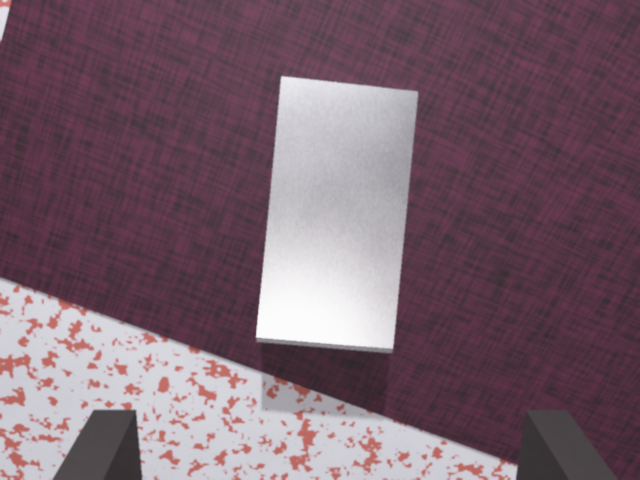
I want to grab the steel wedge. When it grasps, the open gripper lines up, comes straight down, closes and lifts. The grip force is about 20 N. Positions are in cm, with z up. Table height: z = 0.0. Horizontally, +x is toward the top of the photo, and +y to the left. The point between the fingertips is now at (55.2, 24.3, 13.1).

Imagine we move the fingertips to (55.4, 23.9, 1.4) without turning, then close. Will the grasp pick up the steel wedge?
Yes.

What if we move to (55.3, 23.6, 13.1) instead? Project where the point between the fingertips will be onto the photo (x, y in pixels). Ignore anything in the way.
(370, 438)

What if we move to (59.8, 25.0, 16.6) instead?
(283, 286)
